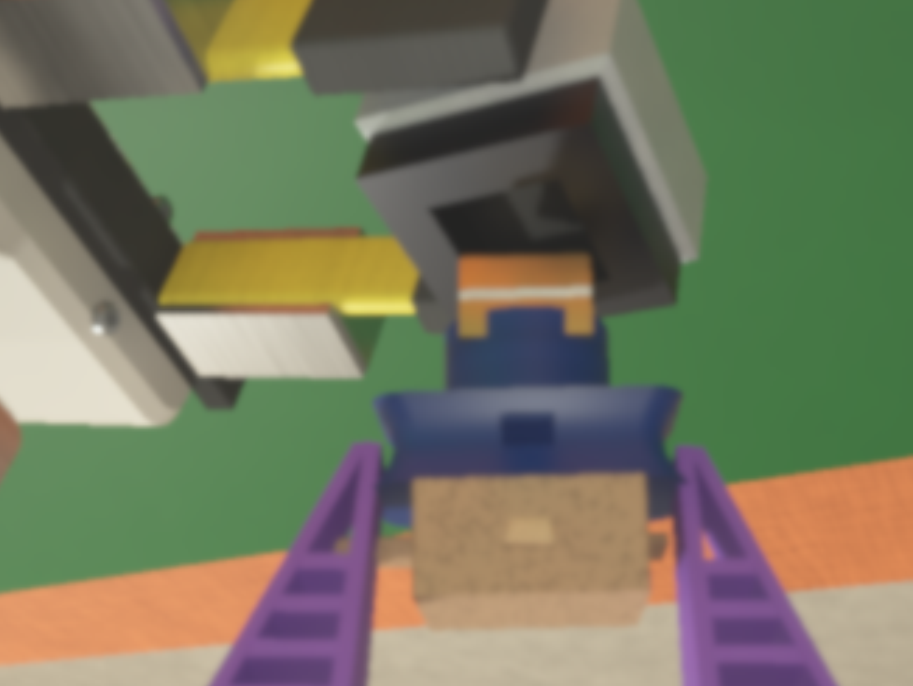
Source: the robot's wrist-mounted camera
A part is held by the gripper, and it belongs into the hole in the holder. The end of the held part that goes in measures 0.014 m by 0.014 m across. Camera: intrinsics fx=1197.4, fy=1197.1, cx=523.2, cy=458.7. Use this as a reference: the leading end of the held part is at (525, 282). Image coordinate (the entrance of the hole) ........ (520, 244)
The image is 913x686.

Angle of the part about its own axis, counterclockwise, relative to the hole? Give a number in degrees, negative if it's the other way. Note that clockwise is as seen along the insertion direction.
-24
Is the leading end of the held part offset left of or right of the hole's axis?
right
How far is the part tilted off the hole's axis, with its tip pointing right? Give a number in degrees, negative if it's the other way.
-12
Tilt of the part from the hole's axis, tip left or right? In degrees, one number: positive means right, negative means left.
-12
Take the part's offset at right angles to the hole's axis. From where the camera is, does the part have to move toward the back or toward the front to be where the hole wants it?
front
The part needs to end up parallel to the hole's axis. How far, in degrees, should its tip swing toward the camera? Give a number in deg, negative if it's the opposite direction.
-15
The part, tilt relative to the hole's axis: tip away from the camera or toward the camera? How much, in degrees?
15° toward
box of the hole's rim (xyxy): [426, 178, 611, 302]
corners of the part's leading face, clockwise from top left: (462, 256), (586, 253), (582, 306), (470, 309)
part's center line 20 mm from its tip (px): (529, 450)
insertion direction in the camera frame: [0.16, -0.82, 0.55]
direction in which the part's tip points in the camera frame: [-0.02, -0.95, 0.31]
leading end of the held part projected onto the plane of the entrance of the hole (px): (530, 260)
